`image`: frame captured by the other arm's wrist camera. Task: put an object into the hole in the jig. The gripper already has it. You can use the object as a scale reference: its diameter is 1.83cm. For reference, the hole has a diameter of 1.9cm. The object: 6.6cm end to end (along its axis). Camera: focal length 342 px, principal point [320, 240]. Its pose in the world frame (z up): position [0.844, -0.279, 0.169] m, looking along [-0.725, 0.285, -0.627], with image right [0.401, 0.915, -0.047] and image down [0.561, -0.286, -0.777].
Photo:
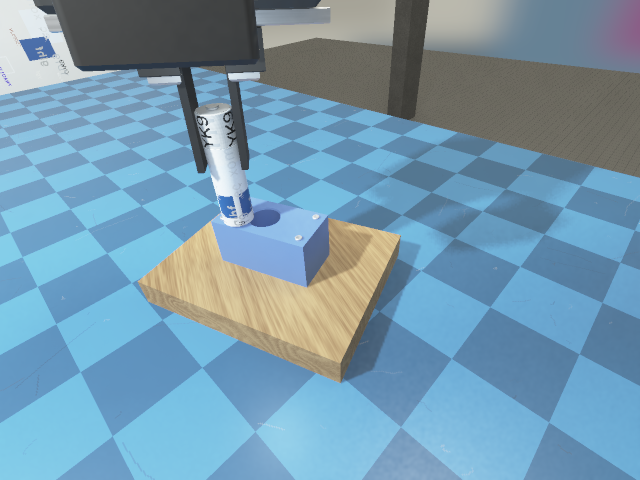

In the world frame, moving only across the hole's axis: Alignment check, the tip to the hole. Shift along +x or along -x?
+x

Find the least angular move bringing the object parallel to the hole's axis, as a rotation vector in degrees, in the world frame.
[0, 0, 0]

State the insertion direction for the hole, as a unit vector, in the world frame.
[0.00, 0.00, -1.00]

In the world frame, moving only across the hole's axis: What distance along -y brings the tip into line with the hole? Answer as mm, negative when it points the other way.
-15
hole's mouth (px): [264, 217]
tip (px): [239, 218]
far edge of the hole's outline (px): [262, 208]
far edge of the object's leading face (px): [237, 210]
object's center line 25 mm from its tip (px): [230, 181]
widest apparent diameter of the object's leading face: 31 px
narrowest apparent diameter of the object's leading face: 17 px
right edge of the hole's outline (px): [280, 214]
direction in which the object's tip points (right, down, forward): [0.05, 0.78, 0.63]
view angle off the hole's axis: 56°
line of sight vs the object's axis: 57°
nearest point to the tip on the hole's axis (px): [264, 214]
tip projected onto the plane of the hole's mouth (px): [239, 220]
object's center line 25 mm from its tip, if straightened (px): [230, 181]
